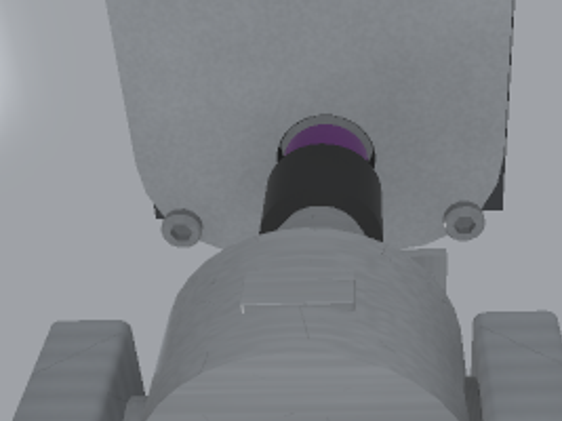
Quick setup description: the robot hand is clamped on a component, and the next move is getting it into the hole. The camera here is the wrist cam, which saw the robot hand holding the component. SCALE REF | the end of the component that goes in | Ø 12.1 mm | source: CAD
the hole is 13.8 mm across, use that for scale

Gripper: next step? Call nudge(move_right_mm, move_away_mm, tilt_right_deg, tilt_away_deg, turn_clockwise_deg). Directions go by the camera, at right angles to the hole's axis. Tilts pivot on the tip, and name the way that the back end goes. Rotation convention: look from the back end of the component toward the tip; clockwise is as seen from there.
nudge(0.0, 0.0, 0, 0, 0)
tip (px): (326, 159)
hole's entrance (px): (326, 159)
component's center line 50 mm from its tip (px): (310, 402)
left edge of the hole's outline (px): (278, 155)
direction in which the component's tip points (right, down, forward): [0.03, -0.56, 0.83]
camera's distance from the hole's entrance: 14.2 cm
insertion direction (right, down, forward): [0.03, -0.56, 0.83]

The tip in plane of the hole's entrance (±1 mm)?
yes
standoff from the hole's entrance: 0.1 mm
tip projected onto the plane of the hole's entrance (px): (326, 159)
